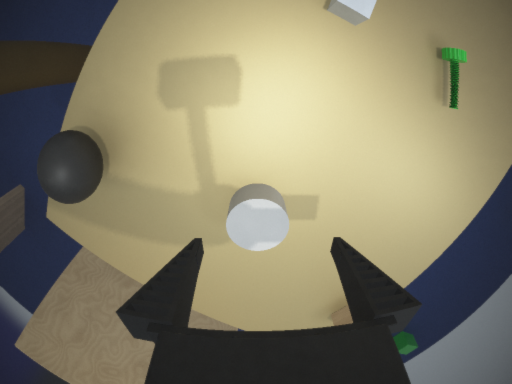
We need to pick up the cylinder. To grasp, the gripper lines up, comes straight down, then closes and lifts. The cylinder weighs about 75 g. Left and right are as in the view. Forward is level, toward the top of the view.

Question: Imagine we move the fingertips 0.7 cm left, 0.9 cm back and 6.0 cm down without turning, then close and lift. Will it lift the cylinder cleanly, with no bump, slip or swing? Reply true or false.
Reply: true

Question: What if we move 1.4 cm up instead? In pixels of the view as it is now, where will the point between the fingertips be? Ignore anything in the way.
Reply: (269, 260)

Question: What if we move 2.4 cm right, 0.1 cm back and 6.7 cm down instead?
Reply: (289, 201)
